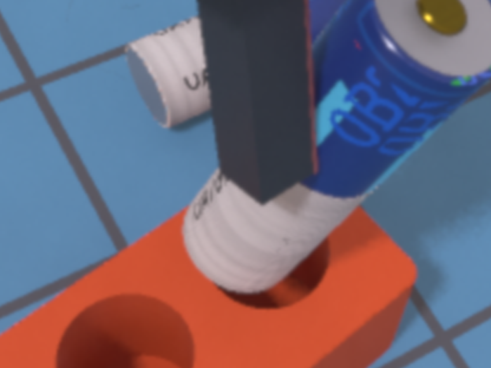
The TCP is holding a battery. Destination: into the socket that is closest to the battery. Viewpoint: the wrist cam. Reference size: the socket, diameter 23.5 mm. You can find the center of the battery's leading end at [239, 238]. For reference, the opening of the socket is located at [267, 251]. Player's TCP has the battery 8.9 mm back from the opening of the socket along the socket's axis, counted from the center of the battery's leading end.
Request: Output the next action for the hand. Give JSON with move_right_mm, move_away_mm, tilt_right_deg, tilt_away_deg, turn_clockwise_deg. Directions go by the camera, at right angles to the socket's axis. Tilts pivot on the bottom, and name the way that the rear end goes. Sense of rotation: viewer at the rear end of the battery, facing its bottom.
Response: {"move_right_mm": 5.2, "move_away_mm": 1.9, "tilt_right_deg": -21, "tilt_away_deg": 0, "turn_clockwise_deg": 0}
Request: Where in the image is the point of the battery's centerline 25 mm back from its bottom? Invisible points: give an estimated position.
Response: [296, 173]
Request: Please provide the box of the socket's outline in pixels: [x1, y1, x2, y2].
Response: [203, 196, 329, 309]
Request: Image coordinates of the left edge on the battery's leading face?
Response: [182, 226]
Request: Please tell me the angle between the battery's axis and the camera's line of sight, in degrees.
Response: 33°
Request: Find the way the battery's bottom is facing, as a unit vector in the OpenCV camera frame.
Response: [-0.49, 0.46, 0.74]
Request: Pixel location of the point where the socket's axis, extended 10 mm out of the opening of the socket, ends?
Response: [269, 226]
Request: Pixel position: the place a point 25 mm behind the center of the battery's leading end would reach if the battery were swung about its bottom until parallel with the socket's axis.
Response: [240, 167]
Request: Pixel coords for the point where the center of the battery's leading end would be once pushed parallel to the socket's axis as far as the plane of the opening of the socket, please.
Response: [239, 259]
